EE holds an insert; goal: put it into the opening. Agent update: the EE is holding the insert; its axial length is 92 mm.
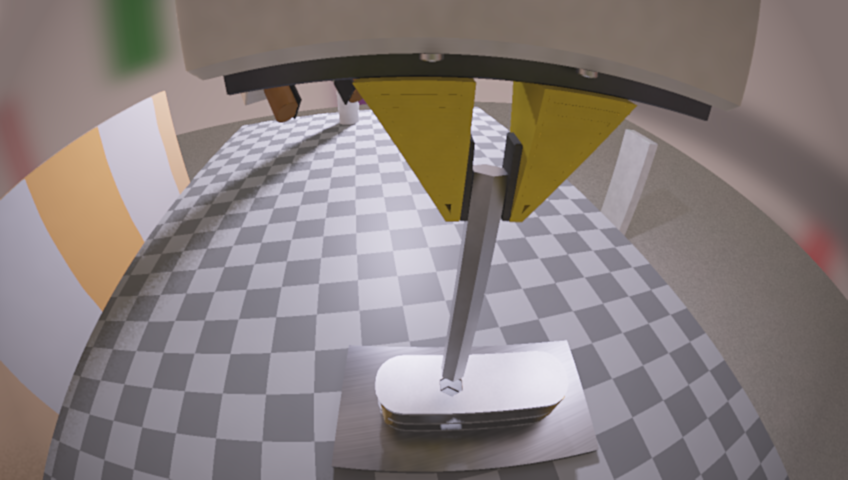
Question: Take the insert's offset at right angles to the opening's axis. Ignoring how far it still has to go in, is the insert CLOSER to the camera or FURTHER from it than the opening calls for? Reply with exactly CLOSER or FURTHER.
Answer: CLOSER
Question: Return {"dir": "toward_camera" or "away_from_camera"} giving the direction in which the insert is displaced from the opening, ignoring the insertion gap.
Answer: {"dir": "toward_camera"}
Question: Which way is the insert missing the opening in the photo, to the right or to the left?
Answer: It's missing it to the left.
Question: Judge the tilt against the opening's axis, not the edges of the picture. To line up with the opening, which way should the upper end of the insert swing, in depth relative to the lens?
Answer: Toward the lens
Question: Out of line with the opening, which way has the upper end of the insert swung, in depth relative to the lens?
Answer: Away from the lens
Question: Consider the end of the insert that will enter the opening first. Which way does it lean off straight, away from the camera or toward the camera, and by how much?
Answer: Toward the camera, 7°
